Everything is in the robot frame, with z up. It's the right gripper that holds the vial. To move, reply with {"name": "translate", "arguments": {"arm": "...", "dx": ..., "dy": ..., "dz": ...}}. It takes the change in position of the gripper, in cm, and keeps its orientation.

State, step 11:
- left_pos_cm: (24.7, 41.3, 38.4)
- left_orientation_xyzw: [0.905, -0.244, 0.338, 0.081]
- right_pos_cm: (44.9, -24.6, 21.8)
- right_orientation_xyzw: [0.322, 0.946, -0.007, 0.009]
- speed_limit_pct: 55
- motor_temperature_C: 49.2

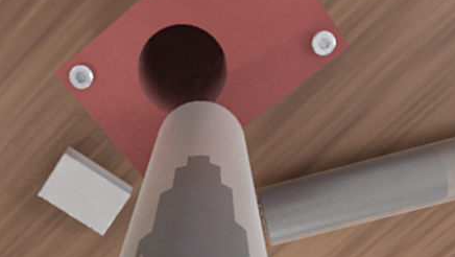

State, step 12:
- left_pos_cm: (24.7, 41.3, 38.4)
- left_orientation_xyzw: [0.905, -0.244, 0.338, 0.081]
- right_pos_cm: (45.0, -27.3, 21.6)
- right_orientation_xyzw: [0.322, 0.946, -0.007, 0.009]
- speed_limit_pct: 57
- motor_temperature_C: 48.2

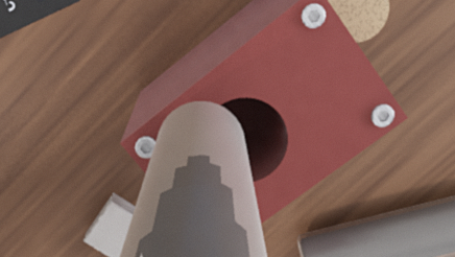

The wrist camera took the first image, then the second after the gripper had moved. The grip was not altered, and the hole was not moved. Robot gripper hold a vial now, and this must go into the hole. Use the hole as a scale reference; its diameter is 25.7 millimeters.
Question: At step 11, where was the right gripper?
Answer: (44.9, -24.6, 21.8)

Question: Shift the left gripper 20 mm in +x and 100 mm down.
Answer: {"name": "translate", "arguments": {"arm": "left", "dx": 2.0, "dy": 0.0, "dz": -10.0}}

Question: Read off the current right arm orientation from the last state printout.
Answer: [0.322, 0.946, -0.007, 0.009]
